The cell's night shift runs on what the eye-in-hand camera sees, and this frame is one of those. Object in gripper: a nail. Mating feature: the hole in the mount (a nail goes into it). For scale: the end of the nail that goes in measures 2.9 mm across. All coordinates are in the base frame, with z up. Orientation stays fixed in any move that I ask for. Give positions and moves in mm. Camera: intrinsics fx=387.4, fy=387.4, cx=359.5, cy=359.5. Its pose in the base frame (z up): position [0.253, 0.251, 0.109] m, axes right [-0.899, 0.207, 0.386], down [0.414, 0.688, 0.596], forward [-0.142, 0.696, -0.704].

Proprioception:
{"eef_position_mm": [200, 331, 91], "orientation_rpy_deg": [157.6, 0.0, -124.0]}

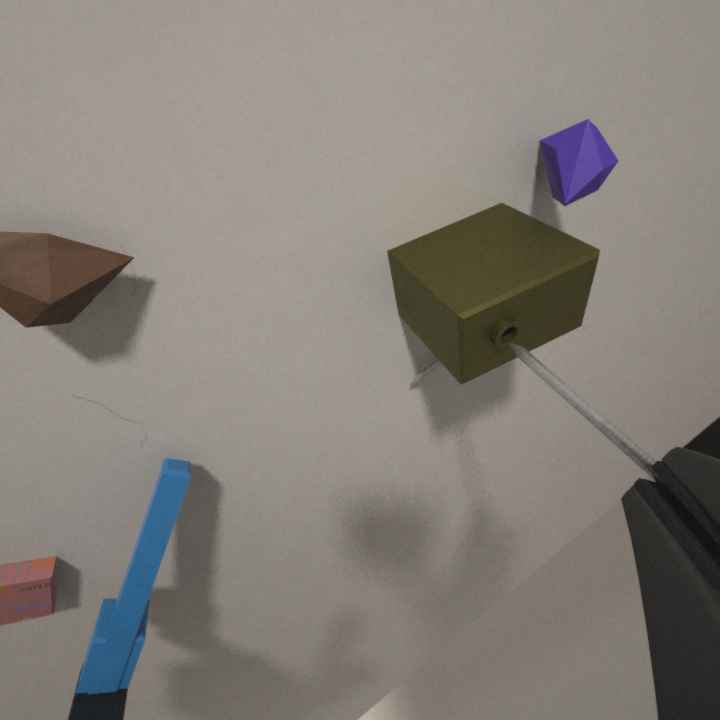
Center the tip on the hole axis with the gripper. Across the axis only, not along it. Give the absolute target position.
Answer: [199, 330, 91]
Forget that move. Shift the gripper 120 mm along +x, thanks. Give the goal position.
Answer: [320, 331, 91]
